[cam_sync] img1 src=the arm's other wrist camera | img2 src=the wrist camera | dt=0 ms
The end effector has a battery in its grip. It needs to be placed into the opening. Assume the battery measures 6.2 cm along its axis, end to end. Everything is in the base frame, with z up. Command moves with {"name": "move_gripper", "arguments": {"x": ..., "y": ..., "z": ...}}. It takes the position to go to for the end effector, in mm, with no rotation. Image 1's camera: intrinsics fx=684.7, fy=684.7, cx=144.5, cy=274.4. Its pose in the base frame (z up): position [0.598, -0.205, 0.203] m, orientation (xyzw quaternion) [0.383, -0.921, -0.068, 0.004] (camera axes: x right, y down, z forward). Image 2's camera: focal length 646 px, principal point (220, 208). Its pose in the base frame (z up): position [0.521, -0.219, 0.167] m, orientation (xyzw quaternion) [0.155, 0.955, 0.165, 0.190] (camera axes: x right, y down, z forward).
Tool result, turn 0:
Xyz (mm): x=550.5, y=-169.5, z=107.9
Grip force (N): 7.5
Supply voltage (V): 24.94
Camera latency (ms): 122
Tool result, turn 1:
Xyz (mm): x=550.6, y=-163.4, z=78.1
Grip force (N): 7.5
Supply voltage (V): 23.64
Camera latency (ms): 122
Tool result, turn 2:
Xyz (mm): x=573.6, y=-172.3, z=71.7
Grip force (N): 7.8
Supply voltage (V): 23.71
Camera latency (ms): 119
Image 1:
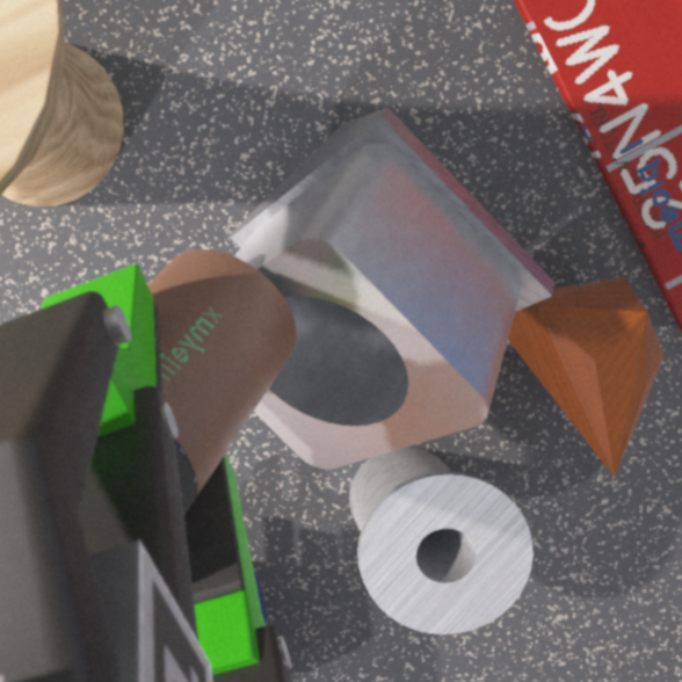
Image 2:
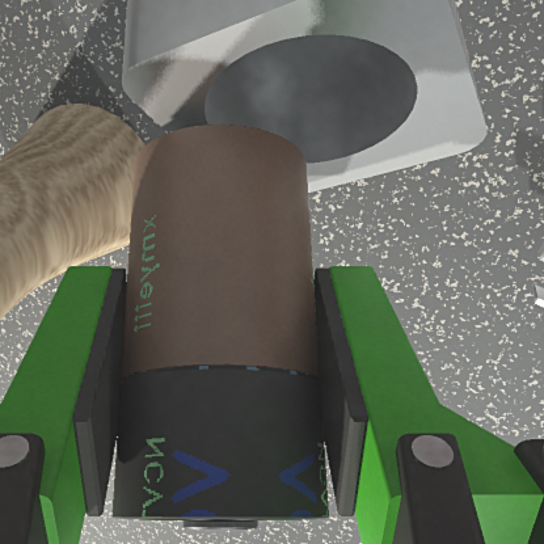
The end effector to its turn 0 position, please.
{"name": "move_gripper", "arguments": {"x": 550.5, "y": -169.5, "z": 107.9}}

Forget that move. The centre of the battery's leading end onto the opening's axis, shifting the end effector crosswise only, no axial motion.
{"name": "move_gripper", "arguments": {"x": 552.1, "y": -178.0, "z": 76.9}}
